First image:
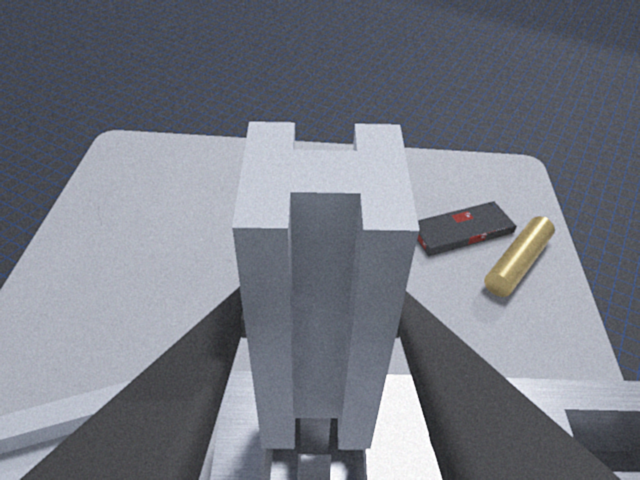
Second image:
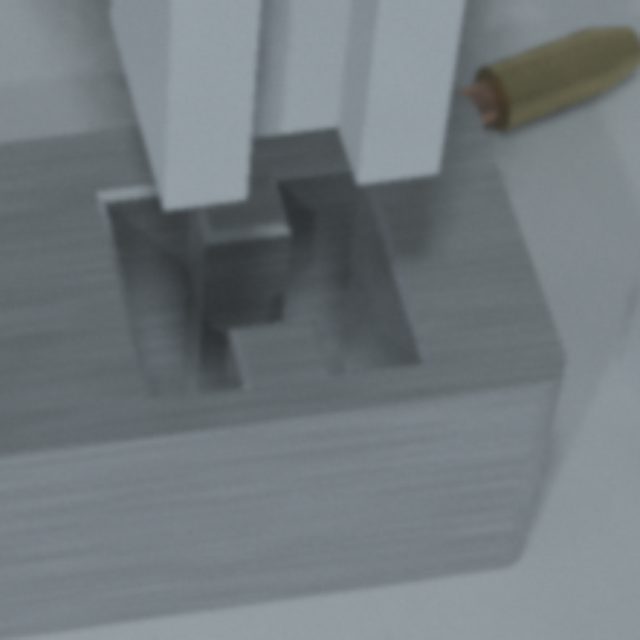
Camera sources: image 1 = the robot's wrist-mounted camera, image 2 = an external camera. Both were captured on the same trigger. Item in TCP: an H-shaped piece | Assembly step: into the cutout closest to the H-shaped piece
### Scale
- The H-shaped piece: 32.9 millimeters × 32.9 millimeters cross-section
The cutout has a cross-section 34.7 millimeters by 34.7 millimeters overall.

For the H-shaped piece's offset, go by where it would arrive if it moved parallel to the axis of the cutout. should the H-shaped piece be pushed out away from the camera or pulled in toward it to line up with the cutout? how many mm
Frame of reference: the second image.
pulled in toward the camera, 1.8 mm

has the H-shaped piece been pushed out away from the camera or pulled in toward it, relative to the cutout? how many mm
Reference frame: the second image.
pushed out away from the camera, 1.8 mm

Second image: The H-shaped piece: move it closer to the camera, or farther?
Closer
